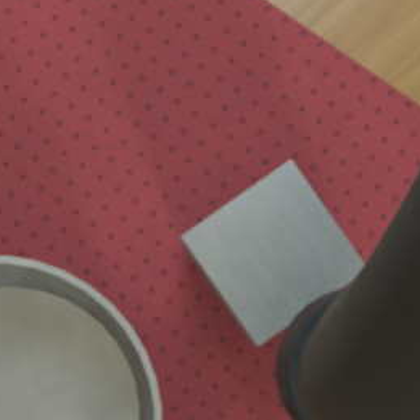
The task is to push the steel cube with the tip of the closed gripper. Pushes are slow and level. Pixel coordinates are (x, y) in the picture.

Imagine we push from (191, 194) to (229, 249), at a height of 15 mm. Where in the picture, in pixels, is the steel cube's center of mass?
(271, 256)

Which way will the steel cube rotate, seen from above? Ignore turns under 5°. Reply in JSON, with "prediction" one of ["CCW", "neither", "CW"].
{"prediction": "CCW"}
